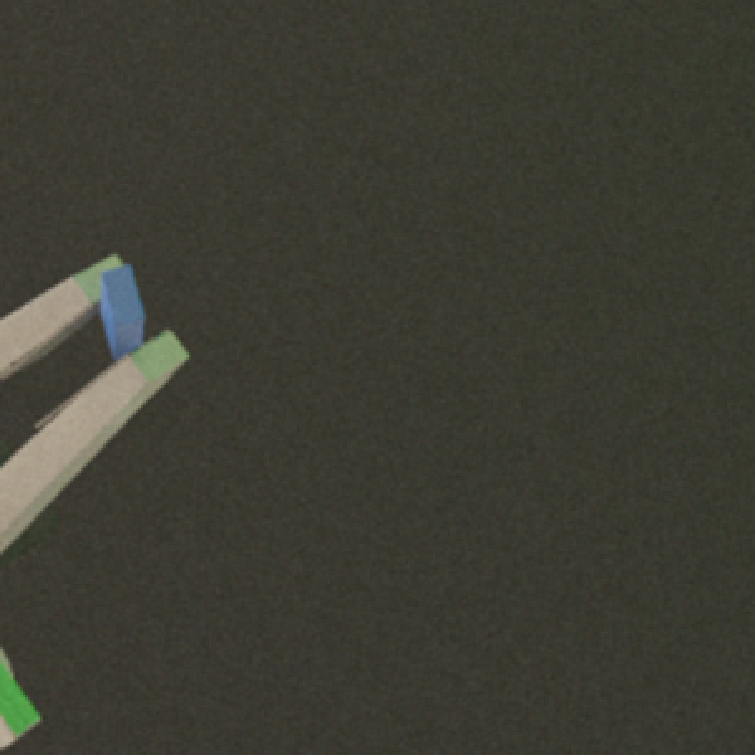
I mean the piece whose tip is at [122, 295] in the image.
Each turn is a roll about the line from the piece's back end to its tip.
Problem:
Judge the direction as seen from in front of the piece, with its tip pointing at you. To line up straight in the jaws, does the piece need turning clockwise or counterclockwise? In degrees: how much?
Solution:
Counterclockwise, 20.7°

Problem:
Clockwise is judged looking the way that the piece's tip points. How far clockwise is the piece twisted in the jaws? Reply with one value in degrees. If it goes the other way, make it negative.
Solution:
-20.7

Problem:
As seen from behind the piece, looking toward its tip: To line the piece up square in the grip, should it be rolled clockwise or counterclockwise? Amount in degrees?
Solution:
Clockwise, 20.7°

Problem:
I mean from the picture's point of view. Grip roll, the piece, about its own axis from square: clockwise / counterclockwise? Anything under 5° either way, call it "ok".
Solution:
Clockwise
